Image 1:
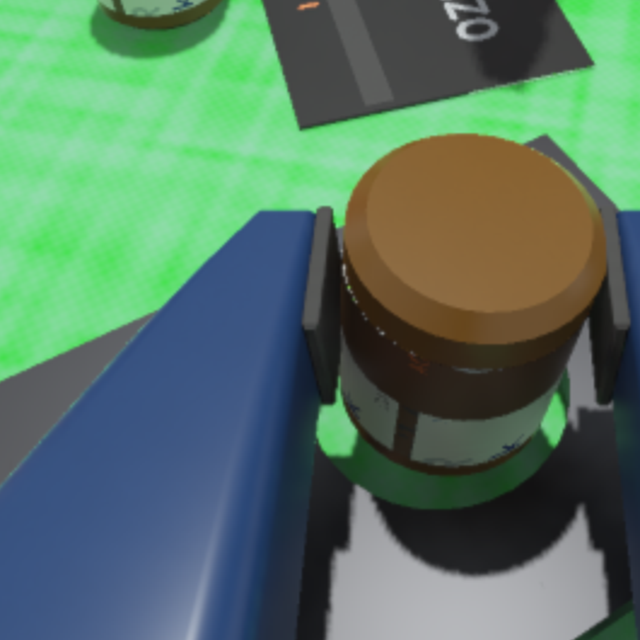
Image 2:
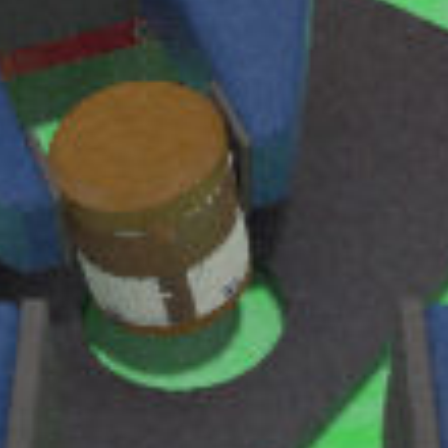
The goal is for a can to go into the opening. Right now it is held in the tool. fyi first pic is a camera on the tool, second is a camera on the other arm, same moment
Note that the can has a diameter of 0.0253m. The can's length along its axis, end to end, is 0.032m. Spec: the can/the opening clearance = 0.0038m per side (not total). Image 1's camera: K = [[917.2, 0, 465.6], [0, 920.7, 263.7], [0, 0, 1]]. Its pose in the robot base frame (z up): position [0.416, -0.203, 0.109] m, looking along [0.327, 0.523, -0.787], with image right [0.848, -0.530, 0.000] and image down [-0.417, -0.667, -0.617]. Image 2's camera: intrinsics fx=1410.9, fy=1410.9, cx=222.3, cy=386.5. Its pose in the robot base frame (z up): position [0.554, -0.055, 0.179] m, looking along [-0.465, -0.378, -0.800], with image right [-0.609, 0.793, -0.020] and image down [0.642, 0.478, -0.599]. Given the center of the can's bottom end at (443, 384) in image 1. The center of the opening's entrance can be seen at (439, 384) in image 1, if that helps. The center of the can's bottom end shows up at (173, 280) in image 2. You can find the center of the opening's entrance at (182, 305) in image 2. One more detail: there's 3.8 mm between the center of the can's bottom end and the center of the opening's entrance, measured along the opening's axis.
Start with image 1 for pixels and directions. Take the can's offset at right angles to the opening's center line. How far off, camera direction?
2 mm too close to the camera.
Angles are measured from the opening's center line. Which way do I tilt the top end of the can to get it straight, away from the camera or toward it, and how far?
Away from the camera, 2 degrees
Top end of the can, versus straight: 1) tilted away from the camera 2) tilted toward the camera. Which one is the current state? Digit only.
2
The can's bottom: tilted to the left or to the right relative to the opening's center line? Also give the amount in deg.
Left, 7°
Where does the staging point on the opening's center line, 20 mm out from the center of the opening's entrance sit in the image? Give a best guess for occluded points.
(435, 290)
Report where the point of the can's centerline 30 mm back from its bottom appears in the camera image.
(477, 230)
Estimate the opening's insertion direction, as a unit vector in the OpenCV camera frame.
[0.00, 0.62, 0.79]
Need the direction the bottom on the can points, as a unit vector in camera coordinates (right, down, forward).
[-0.13, 0.59, 0.80]
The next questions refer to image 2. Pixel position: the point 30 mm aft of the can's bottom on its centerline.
(135, 144)
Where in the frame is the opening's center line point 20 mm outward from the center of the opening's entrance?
(176, 218)
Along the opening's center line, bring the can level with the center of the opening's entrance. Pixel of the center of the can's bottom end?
(174, 296)
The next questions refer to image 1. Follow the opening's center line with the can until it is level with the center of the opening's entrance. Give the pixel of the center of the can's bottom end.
(444, 400)
